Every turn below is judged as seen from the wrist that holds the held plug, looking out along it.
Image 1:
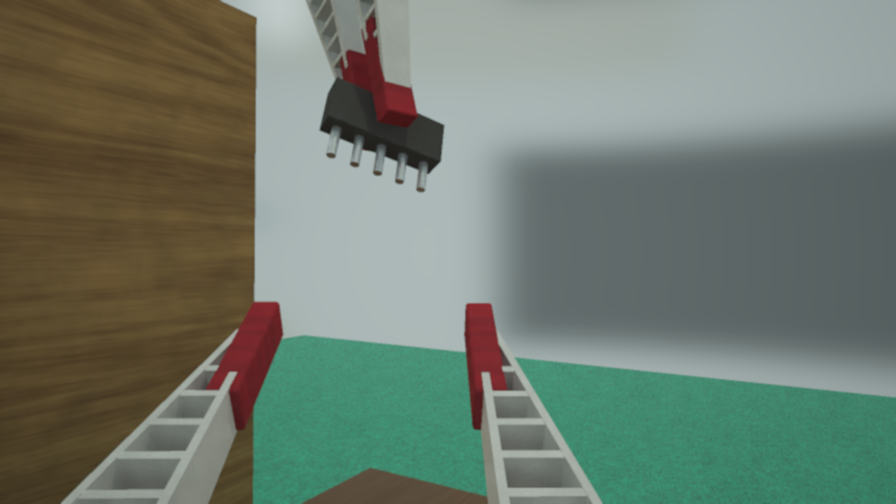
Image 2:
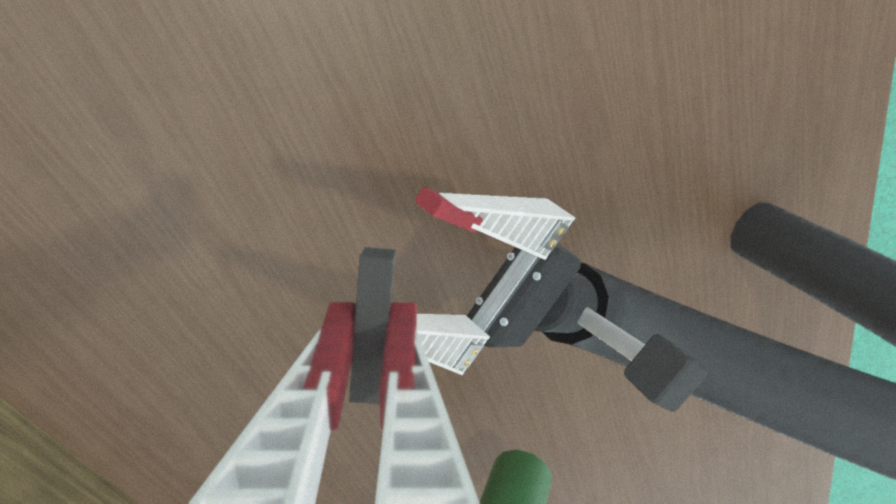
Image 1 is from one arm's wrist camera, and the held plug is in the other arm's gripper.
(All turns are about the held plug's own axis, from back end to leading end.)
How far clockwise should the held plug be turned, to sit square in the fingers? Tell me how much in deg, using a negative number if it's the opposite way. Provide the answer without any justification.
-5
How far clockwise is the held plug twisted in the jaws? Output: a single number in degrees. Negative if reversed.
+5
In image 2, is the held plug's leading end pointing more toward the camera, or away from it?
Away
